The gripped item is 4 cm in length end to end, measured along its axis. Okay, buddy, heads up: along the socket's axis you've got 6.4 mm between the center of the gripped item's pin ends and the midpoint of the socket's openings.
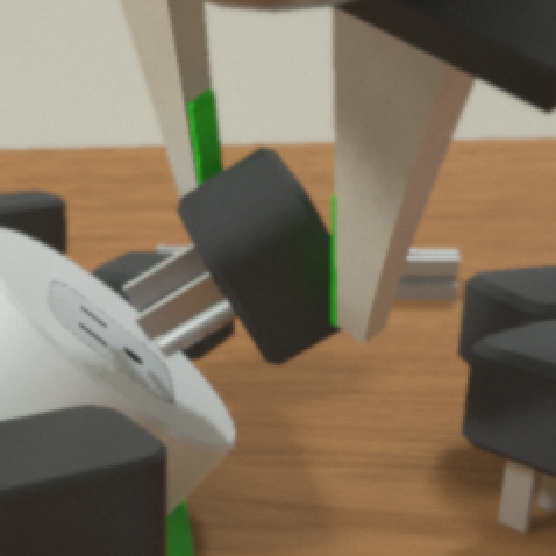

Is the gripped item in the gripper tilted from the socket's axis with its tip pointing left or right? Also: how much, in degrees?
left, 18°

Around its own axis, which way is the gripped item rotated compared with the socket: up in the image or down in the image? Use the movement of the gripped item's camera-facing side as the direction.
down

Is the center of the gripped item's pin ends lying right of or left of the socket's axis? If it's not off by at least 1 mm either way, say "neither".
right

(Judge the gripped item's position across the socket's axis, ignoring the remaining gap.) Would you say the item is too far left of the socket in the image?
No
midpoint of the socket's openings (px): [111, 339]
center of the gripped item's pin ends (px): [147, 330]
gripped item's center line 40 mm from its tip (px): [319, 227]
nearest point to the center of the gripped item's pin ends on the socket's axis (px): [131, 317]
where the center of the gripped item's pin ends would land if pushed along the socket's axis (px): [128, 353]
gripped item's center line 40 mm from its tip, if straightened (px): [279, 179]
